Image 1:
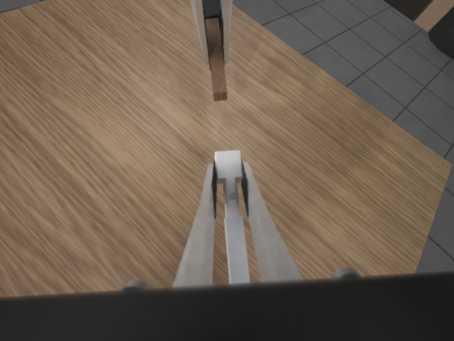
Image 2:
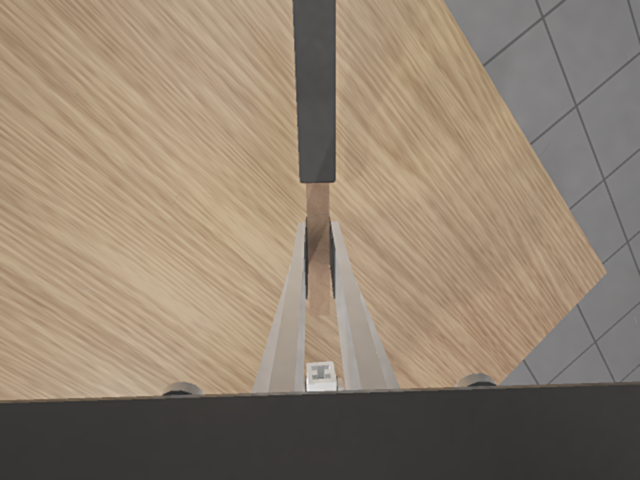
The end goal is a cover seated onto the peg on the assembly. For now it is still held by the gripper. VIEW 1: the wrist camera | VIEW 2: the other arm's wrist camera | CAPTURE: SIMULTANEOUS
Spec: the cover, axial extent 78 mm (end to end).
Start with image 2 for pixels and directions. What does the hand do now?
Twist the cover 4° anticlockwise, as seen from its tail end. Shift the cover 2 mm nearer to the camera. Then guide it straight on.
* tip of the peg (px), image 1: [220, 96]
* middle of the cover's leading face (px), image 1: [226, 155]
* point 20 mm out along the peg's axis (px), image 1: [223, 126]
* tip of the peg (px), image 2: [319, 309]
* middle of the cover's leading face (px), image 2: [320, 372]
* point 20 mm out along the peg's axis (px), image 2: [320, 346]
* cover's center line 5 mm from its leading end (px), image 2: [320, 379]
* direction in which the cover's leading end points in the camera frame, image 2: [0.00, -0.93, -0.37]
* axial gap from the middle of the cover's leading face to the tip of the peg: 37 mm
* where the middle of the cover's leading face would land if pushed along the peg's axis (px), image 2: [319, 307]
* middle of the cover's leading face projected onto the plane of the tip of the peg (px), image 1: [220, 98]
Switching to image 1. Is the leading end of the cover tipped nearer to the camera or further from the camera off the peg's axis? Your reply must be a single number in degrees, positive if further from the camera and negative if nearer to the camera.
0
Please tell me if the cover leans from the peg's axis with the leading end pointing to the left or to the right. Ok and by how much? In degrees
1° right
